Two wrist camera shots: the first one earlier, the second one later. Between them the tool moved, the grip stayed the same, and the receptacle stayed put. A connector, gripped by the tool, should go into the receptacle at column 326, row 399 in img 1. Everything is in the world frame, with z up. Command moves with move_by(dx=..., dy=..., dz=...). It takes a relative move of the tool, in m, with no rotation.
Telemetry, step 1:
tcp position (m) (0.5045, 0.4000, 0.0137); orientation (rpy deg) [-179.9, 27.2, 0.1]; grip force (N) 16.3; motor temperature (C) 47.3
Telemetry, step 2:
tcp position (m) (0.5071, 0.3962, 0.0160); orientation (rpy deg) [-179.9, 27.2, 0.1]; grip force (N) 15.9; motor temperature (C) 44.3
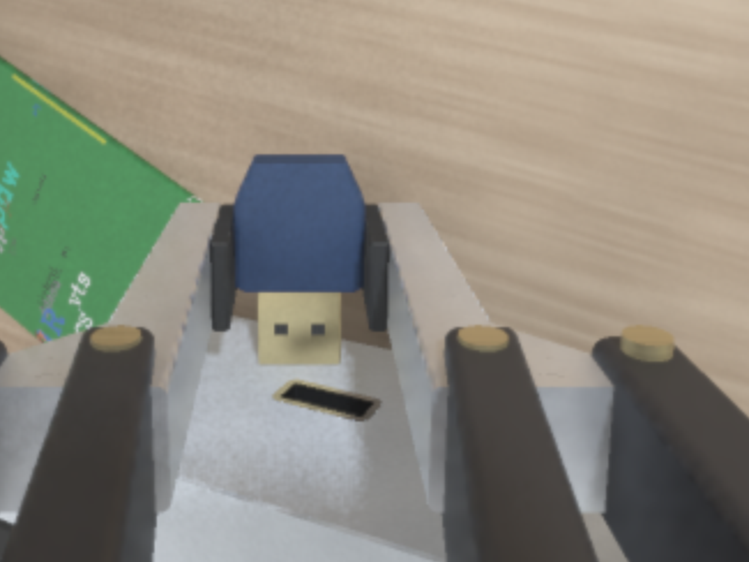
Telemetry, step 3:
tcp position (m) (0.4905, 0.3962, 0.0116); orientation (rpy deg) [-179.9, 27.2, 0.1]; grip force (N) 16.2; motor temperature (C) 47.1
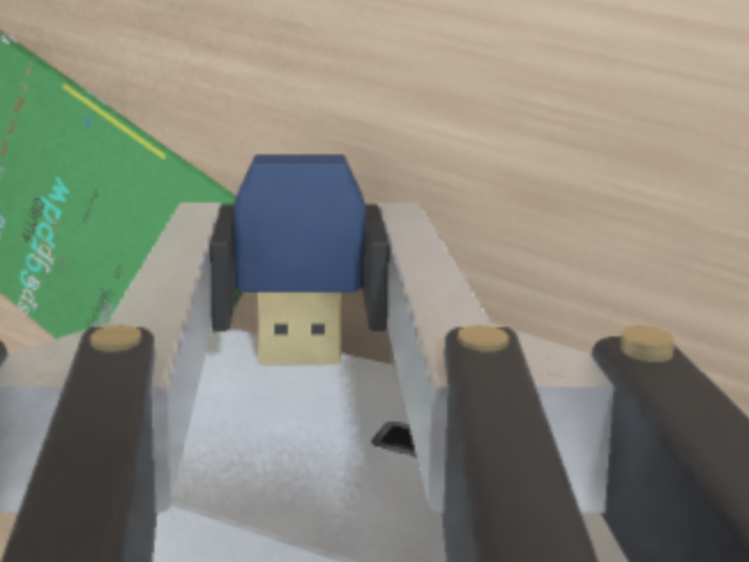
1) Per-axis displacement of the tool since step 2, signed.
(-0.0166, 0.0000, -0.0044)
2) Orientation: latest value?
[-179.9, 27.2, 0.1]
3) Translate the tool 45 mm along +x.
move_by(dx=0.0450, dy=0.0000, dz=0.0000)
